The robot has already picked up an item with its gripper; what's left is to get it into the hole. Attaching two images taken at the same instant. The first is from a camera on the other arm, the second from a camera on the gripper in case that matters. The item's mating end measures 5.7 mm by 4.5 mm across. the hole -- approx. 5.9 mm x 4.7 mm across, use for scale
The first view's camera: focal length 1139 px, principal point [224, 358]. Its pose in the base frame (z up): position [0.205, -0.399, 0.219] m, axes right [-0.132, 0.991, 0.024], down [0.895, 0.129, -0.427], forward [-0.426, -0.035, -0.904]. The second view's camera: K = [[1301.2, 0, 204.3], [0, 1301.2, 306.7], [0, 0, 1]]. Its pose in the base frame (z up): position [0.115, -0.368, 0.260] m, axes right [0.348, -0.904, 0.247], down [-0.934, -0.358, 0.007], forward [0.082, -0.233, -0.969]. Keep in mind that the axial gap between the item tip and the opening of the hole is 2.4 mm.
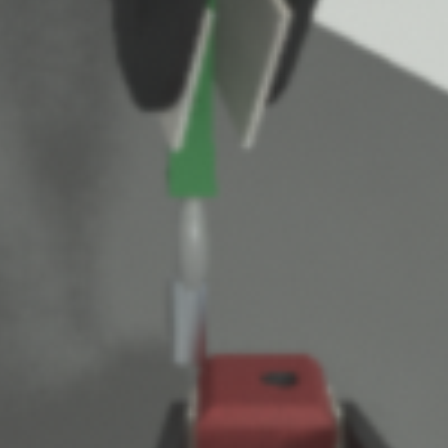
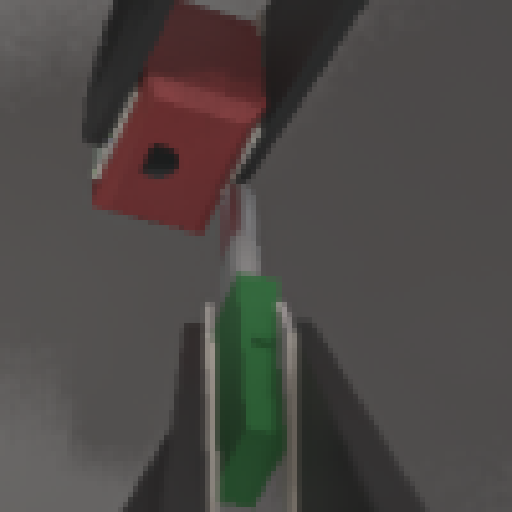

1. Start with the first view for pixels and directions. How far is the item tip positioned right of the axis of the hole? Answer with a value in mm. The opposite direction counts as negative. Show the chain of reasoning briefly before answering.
Tip at [192, 358], hole at [284, 379]
Gap along the axis ≈ 2.4 mm
Pushed straight in, it lands at [192, 376]
Its miss has a component of 91.7 px left
Scale that way ≈ 7.98 px/mm
Offset = 91.7 / 7.98 = 11.5 mm
Answer: -11.5

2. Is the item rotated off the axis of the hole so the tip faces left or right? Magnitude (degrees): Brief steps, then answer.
Tip at [192, 358]
30 mm back along its center line: [189, 114]
If it were straight, that would be at [189, 114]
The difference has a component of 0.0 px right
At about 8.54 px/mm, that's 0.0 / 8.54 = 0.0 mm
Its back end leans asin(0.0 / 30) = 0° that way
Answer: 0 degrees

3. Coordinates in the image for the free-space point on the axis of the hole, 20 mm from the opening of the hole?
[286, 220]

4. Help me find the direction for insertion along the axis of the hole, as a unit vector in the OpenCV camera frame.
[0.00, 0.95, 0.31]

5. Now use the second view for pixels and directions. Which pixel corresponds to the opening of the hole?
[157, 161]

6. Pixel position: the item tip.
[235, 200]

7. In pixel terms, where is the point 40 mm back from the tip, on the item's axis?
[247, 431]

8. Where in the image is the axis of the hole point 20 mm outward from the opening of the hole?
[156, 265]

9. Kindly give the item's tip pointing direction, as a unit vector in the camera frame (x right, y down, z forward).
[-0.02, -0.72, 0.70]

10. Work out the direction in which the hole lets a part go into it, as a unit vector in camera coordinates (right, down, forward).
[-0.02, -0.72, 0.70]

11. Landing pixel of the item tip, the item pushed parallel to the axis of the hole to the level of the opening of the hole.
[234, 188]
